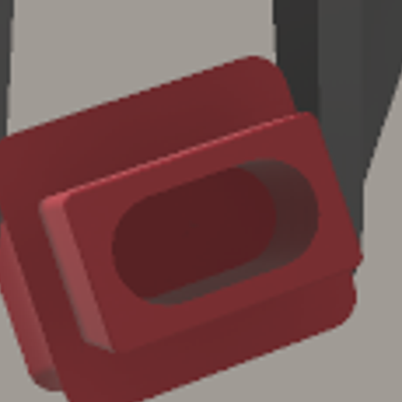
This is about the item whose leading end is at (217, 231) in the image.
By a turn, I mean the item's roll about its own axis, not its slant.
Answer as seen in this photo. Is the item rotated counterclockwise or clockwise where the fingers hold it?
Counterclockwise
